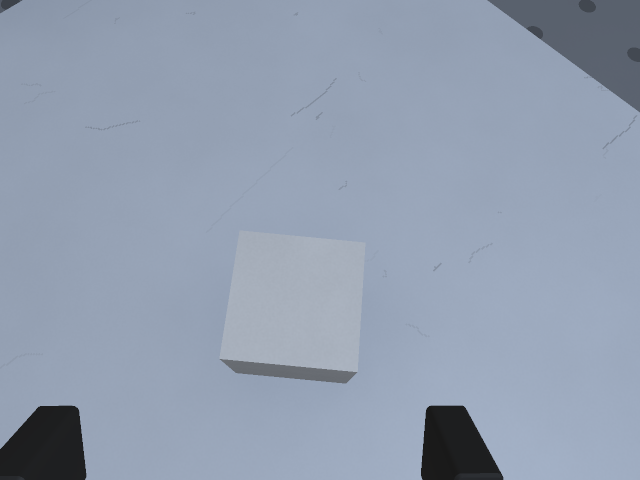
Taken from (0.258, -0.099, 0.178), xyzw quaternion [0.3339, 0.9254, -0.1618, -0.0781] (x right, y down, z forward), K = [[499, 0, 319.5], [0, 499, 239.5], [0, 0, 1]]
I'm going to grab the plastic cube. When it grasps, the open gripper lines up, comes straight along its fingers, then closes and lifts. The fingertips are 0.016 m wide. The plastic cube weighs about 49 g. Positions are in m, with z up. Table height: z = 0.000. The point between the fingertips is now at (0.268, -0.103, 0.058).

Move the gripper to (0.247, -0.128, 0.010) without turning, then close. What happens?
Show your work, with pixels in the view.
Open fingertips: (157, 334) and (381, 335)
Their height above the table: 0.010 m
Way in: clear.
The fingers overlap it by 0.032 m from their tips.
Width at the pads: 0.039 m
Once gripped, the pads press on it head-on.
Weight: about 49 g
Center of mass: (296, 312)
The pads can hold that.
Answer: It's held firmly, and lifts cleanly.
